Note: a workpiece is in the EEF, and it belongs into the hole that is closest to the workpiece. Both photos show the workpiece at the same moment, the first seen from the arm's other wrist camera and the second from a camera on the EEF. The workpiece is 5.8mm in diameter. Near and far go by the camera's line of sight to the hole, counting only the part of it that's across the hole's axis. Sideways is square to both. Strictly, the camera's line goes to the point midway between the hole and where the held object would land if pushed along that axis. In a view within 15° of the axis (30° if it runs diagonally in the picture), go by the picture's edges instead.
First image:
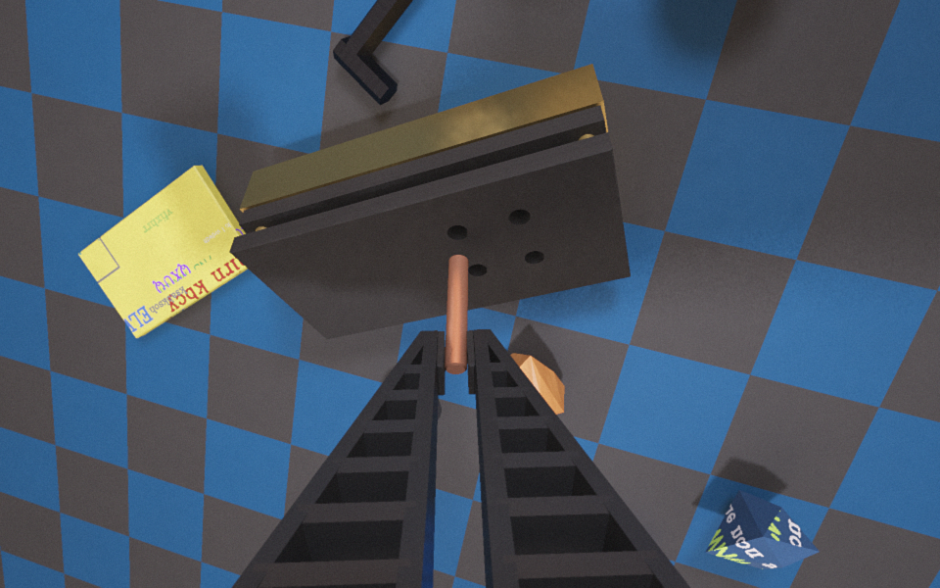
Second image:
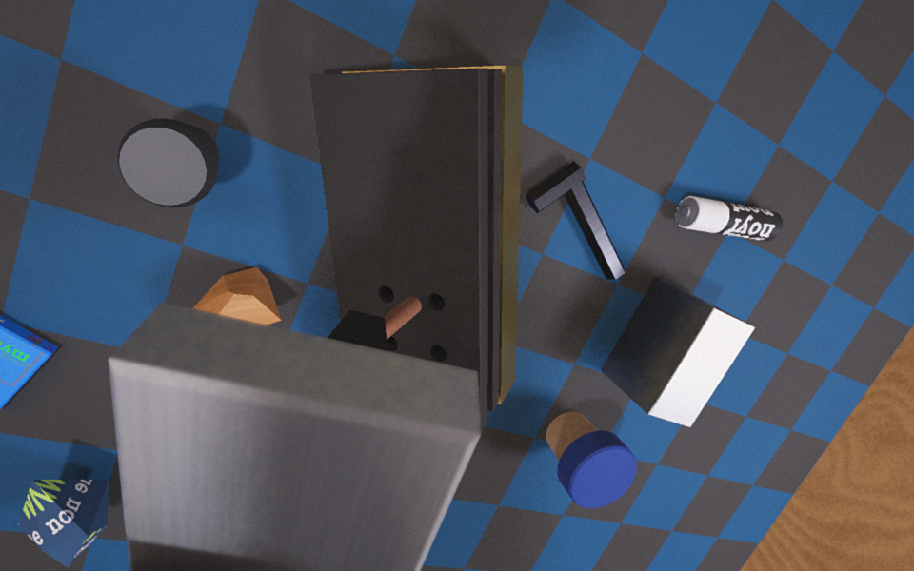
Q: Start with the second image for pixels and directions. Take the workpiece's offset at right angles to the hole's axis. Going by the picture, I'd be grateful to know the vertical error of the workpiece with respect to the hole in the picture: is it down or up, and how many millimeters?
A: Up, 4 mm

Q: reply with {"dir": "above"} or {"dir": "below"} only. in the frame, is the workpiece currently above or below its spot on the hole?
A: {"dir": "above"}

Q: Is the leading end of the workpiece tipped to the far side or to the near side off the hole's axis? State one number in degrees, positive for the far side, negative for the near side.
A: 1

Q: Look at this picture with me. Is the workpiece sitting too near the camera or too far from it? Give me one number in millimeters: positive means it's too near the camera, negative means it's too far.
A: -2 mm

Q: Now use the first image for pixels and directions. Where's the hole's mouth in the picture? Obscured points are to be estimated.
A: (457, 232)

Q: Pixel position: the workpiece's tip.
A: (458, 260)

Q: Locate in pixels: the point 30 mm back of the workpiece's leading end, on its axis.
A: (456, 346)

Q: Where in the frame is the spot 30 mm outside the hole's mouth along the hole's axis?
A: (457, 316)

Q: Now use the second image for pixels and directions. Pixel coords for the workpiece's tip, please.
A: (413, 304)

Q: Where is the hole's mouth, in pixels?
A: (436, 302)

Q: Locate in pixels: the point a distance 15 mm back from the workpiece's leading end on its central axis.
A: (390, 323)

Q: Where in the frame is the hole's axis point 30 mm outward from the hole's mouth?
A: (388, 344)

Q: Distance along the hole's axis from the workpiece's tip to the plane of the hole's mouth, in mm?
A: 7 mm

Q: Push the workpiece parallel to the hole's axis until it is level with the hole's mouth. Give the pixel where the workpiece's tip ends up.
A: (423, 296)

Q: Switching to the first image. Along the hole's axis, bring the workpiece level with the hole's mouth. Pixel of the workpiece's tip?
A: (458, 243)

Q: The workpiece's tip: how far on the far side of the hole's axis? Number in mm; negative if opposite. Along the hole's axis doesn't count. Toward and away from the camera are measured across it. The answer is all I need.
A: 5

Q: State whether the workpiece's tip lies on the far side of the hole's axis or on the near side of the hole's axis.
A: Far side

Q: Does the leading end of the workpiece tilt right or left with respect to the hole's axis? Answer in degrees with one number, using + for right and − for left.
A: 1
